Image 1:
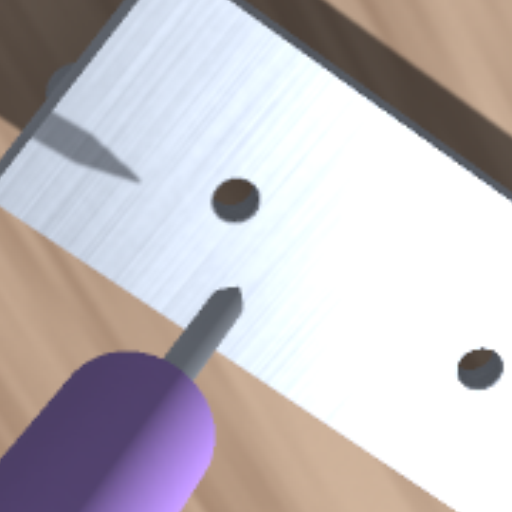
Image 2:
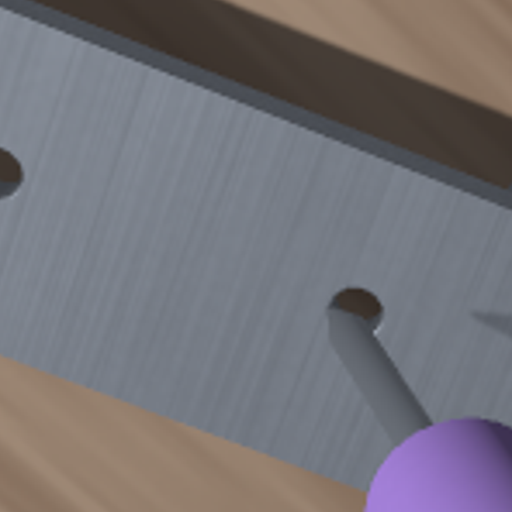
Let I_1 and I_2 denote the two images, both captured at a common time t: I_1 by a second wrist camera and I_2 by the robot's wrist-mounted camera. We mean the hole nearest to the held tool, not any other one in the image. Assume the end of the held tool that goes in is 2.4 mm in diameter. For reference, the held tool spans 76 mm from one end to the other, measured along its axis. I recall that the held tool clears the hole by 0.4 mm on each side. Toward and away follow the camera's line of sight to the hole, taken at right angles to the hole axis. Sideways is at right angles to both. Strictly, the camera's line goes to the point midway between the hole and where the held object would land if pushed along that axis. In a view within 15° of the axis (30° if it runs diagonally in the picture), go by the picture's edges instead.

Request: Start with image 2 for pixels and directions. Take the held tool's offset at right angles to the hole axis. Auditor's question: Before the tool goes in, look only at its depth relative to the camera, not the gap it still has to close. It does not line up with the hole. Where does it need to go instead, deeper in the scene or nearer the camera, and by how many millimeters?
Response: Deeper in the scene, 3.0 mm
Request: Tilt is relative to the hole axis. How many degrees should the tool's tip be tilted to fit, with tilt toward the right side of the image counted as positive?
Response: 20°
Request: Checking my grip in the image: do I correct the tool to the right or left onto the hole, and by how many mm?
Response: Right, 1.3 mm
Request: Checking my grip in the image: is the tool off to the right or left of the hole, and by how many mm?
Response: Left, 1.3 mm
